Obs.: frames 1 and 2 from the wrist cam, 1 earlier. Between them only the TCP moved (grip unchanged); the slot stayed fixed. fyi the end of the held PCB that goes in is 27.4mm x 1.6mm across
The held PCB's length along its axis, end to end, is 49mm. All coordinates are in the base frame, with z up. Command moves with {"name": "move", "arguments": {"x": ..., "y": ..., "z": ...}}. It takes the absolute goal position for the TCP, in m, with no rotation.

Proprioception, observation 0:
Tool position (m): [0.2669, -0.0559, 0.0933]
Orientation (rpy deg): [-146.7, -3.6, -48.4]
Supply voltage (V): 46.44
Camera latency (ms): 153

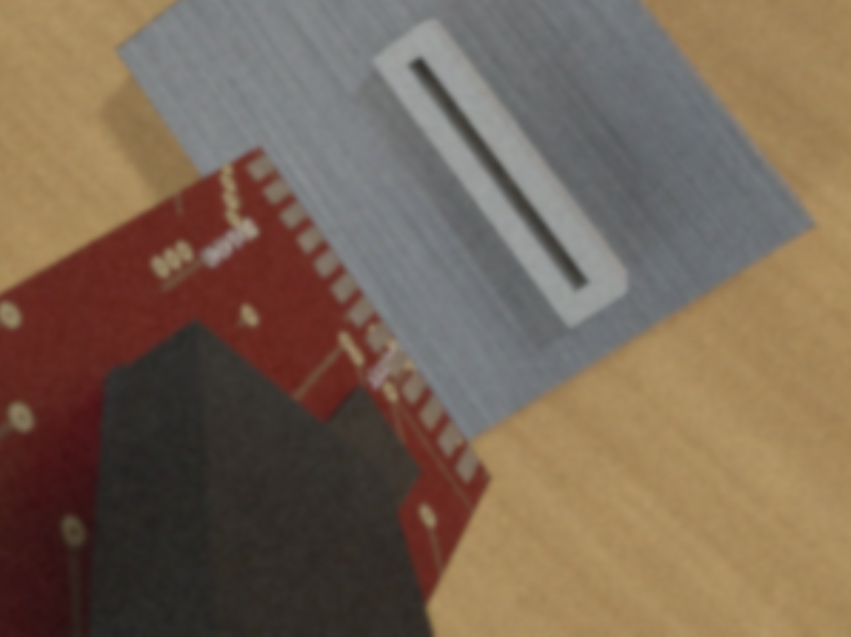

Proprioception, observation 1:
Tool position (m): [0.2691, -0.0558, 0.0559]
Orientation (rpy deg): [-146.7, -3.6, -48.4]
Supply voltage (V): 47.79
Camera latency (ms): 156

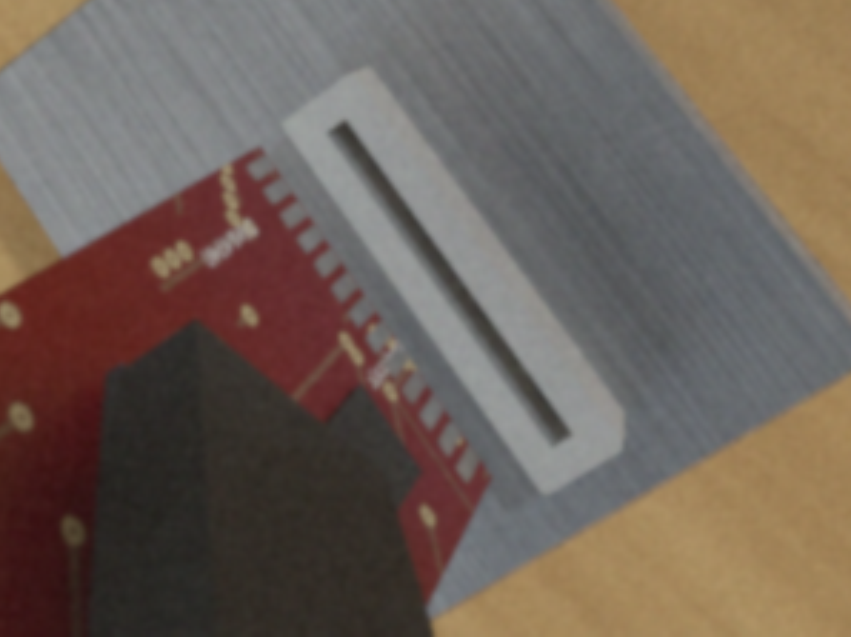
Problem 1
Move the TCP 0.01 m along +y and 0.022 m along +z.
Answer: {"name": "move", "arguments": {"x": 0.2691, "y": -0.0458, "z": 0.0779}}

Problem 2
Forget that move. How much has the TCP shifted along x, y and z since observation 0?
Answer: [0.0022, 0.0001, -0.0374]
